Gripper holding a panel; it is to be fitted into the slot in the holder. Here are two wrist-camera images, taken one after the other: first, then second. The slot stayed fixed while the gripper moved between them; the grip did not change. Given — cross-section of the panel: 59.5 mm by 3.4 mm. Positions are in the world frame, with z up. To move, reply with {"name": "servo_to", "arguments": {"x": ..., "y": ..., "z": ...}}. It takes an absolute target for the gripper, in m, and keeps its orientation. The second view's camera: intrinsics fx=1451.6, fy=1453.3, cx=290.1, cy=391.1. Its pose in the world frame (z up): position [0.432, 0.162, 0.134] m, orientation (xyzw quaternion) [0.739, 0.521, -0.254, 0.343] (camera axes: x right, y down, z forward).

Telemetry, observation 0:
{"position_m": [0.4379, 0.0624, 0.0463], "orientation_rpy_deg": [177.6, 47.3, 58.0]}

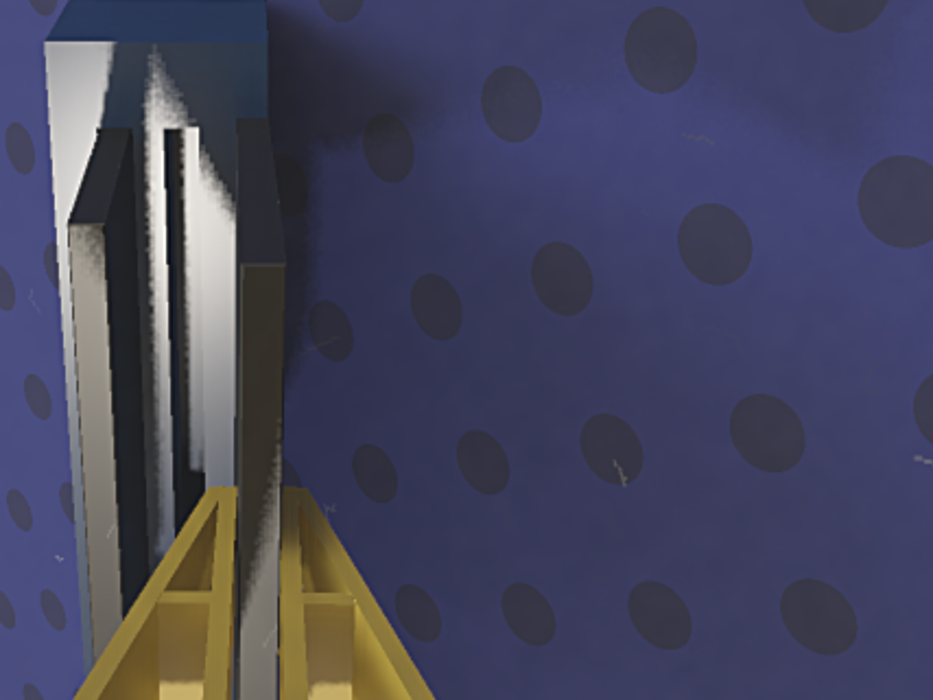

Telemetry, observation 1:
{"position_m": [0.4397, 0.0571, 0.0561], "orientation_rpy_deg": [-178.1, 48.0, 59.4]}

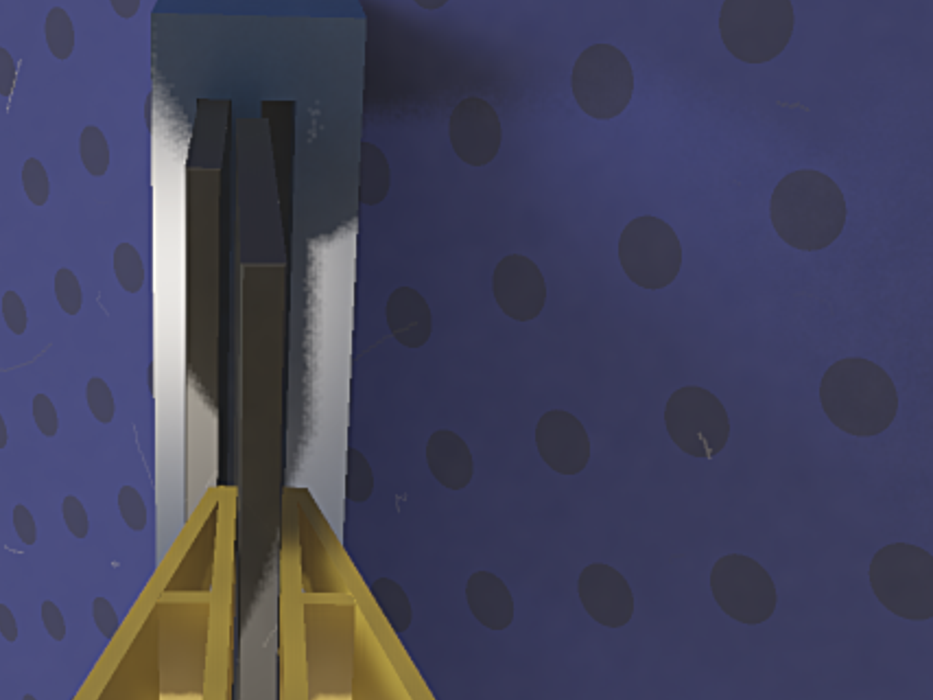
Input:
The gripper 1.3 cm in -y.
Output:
{"name": "servo_to", "arguments": {"x": 0.4397, "y": 0.0441, "z": 0.0561}}
